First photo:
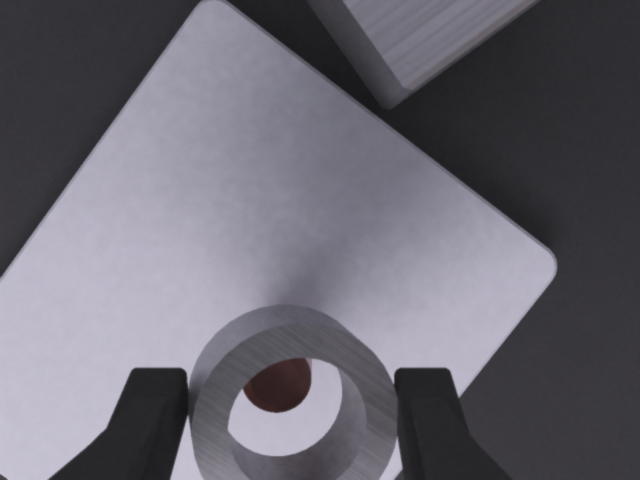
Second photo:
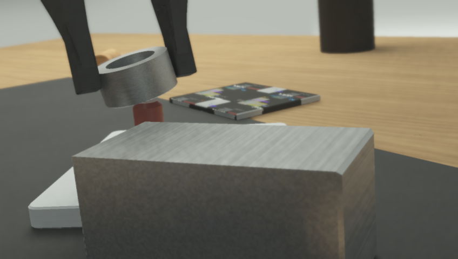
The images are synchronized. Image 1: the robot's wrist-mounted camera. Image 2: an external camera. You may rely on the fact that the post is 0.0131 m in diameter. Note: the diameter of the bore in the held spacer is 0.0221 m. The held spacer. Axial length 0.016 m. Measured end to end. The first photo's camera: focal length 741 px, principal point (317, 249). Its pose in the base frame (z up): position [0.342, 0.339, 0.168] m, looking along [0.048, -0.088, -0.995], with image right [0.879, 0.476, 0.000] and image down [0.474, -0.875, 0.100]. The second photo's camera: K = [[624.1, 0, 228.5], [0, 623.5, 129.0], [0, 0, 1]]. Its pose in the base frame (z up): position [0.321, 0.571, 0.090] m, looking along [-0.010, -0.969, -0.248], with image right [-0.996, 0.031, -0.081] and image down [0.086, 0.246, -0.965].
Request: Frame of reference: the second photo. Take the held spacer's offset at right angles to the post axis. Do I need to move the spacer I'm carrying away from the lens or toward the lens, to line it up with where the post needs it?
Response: I need to move it toward the lens.
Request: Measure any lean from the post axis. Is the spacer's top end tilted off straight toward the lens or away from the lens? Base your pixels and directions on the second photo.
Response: Toward the lens, 3.8 degrees.
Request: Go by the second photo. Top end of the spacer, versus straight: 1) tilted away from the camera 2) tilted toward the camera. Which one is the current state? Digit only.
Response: 2
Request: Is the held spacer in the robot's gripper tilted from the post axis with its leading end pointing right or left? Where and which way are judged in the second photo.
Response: right
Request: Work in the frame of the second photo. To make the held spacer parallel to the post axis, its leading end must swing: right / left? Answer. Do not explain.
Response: left
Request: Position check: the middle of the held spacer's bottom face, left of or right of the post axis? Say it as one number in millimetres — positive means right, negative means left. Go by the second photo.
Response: -1.8
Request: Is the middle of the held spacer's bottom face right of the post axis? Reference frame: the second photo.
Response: no
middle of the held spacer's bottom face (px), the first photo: (281, 396)
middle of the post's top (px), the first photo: (275, 381)
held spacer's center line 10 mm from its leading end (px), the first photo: (291, 414)
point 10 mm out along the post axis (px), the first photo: (272, 397)
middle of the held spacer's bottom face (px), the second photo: (141, 93)
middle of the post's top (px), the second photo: (146, 101)
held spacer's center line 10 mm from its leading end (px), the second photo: (134, 71)
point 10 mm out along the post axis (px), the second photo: (144, 78)
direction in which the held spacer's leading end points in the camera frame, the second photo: [0.27, 0.90, 0.33]
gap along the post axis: 3.7 mm
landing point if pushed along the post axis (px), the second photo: (142, 101)
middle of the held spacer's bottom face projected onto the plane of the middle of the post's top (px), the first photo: (282, 390)
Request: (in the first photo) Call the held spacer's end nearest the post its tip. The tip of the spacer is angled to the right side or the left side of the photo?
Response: It is angled to the left side.
